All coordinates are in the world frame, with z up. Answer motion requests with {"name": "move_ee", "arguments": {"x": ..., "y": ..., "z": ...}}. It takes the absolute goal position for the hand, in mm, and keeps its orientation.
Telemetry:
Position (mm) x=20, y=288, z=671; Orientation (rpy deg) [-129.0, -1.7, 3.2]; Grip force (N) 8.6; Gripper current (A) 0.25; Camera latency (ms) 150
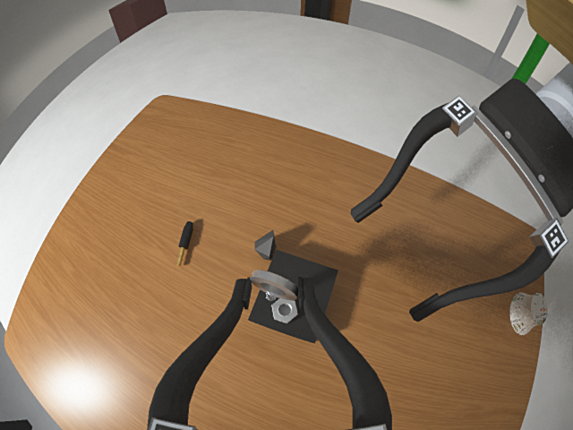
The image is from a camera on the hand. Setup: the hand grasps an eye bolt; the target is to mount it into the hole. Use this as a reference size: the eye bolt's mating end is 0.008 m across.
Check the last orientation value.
[-129.0, -1.7, 3.2]

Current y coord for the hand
288

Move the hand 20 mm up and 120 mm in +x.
{"name": "move_ee", "arguments": {"x": 140, "y": 288, "z": 691}}
